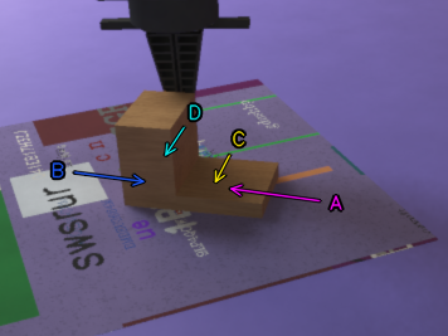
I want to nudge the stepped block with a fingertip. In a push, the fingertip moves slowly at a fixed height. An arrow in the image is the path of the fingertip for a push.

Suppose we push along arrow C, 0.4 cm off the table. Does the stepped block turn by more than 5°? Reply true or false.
true
